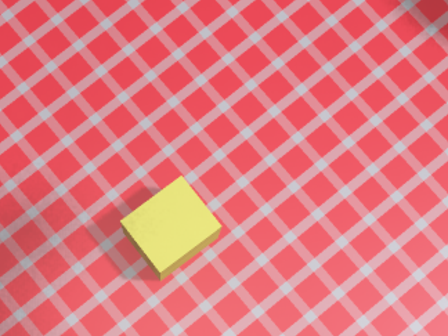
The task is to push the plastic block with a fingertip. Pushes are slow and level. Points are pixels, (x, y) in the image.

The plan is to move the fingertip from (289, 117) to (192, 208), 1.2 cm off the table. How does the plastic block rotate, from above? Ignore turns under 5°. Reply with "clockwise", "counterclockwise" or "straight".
straight
